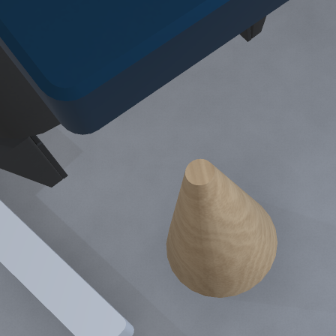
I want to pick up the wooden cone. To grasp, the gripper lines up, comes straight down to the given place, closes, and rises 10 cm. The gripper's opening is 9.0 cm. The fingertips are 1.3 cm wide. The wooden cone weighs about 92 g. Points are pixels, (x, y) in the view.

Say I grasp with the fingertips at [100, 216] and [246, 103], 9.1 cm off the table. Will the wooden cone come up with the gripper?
No.
